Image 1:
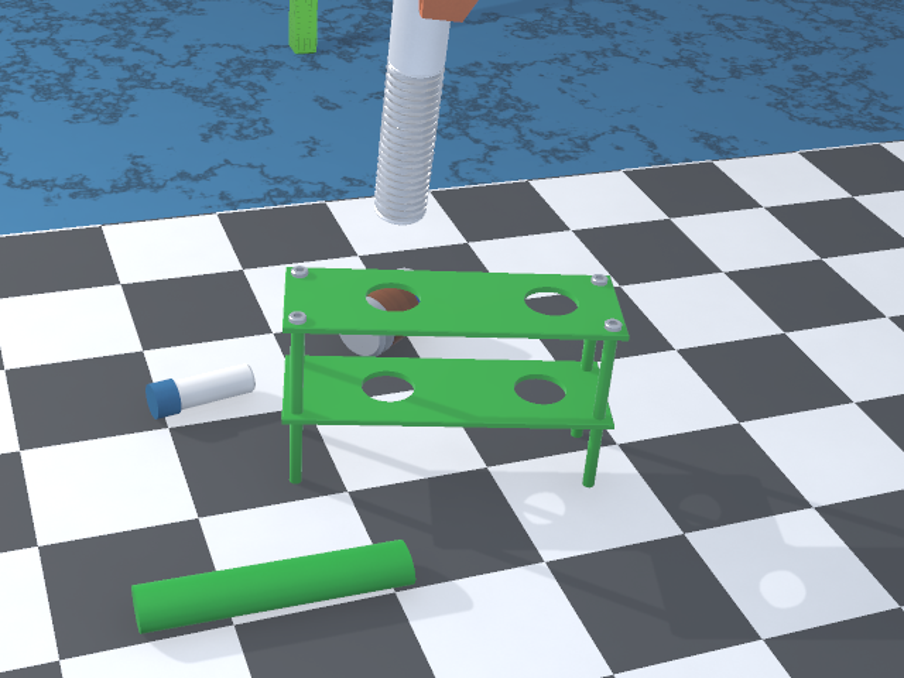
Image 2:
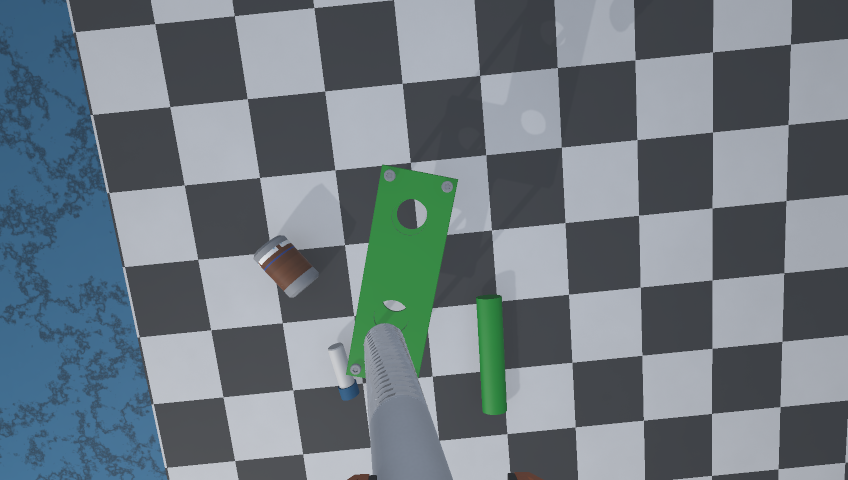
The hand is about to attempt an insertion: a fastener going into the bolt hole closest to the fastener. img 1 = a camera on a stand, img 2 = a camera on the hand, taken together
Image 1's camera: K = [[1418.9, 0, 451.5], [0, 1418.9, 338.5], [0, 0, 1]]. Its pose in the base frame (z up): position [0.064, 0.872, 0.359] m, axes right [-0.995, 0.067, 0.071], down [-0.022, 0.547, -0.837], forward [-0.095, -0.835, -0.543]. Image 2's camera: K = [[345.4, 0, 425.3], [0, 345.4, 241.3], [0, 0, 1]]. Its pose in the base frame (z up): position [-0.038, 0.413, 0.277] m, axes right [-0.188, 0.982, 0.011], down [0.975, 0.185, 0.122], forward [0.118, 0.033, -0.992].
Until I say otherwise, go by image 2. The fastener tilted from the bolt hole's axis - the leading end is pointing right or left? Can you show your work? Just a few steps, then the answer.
Leading end at [383, 341]
50 mm back along its center line: [395, 398]
If it were straight, that would be at [368, 399]
The difference has a component of 26.2 px right
At about 2.83 px/mm, that's 26.2 / 2.83 = 9.3 mm
Its rear end leans asin(9.3 / 50) = 11° that way, so its leading end points left
Answer: Left
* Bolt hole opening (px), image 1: [393, 297]
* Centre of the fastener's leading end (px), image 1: [399, 209]
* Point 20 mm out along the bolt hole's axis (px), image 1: [395, 251]
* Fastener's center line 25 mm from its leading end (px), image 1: [405, 154]
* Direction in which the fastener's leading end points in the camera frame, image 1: [-0.11, 0.72, 0.69]
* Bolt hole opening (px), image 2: [391, 317]
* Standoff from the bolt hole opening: 37.6 mm
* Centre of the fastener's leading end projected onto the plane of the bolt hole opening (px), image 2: [390, 316]
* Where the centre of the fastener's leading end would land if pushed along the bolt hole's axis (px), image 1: [394, 296]

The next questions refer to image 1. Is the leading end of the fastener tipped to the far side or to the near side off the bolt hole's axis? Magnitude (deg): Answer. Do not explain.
11 degrees to the far side

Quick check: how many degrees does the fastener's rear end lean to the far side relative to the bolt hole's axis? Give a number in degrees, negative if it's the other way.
-11

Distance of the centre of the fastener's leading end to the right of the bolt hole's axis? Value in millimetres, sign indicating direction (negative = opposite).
0.7
